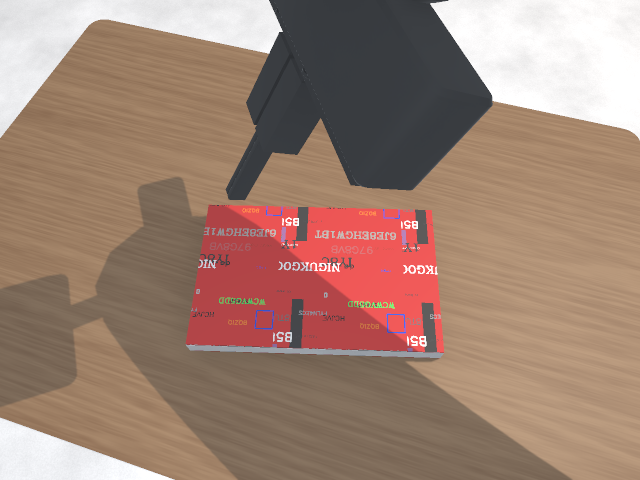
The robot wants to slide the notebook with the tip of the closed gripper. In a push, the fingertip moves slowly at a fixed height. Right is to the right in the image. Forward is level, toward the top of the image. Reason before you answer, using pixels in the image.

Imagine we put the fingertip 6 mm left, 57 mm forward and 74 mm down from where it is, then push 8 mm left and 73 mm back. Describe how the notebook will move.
Center of mass: (317, 276)
Path: (250, 186) to (230, 282)
Looking along the push, its line passes 54 mm right of the center of mass.
Pushing on the right turns it counterclockwise.
Answer: It slides, and turns counterclockwise by about 30° (seen from above).
